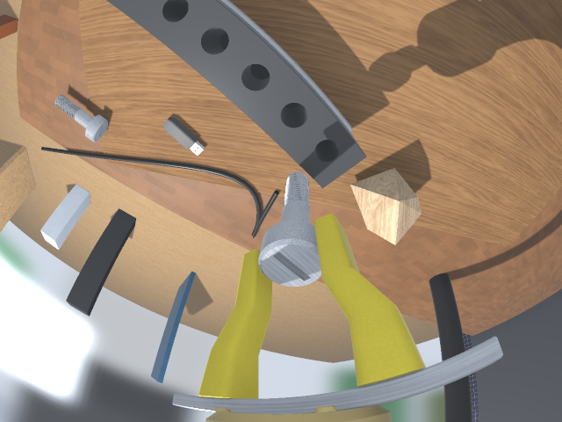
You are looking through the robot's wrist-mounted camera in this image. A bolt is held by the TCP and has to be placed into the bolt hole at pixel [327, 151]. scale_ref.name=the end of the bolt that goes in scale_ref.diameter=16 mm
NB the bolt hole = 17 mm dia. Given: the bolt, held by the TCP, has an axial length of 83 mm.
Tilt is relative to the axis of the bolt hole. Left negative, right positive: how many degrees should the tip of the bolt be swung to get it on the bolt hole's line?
-3°

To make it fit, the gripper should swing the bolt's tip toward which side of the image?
Left

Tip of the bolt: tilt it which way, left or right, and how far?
3° to the left

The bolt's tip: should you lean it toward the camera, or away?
toward

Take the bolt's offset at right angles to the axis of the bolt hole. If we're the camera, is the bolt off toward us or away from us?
away from us

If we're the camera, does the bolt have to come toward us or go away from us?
toward us

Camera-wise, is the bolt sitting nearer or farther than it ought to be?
farther

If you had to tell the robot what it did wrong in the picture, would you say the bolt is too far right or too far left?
I'd say it's too far left.

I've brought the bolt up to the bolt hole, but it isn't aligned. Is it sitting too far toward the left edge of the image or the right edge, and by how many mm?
The left edge, 24.6 mm
